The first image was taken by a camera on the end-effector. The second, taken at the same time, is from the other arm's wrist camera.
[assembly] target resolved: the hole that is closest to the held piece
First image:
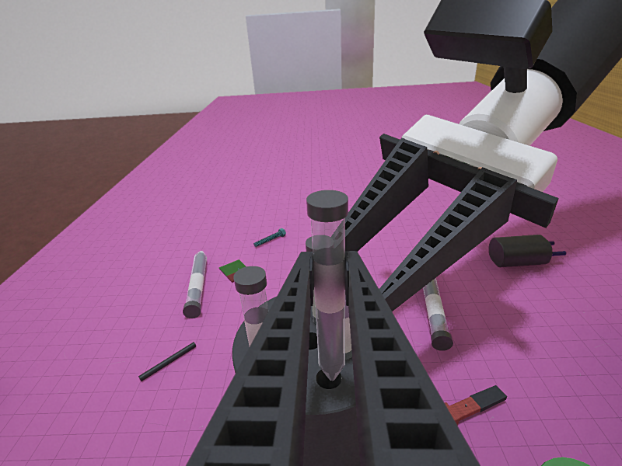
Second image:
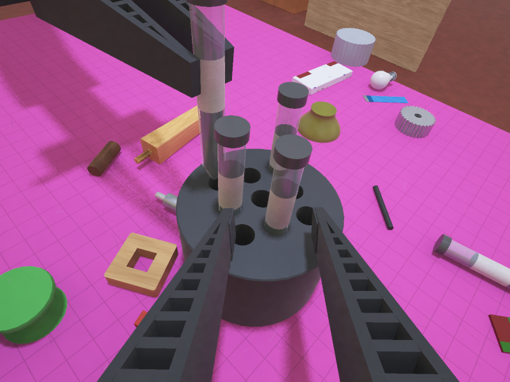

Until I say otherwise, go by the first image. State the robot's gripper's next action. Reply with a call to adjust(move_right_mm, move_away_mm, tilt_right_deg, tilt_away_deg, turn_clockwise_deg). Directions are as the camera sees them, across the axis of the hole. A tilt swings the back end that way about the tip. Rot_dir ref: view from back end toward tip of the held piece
adjust(-1.6, 2.6, 0, 0, 0)
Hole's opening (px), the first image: [328, 377]
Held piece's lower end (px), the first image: [332, 378]
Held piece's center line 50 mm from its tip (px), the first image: [330, 303]
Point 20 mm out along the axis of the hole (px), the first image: [327, 350]
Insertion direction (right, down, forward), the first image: [0.06, 0.86, 0.50]
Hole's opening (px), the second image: [219, 182]
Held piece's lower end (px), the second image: [214, 177]
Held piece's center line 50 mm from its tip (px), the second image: [211, 105]
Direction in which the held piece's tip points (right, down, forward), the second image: [-0.07, 0.65, 0.75]
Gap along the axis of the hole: 3.1 mm
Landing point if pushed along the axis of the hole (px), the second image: [214, 181]
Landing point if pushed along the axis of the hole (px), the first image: [332, 382]
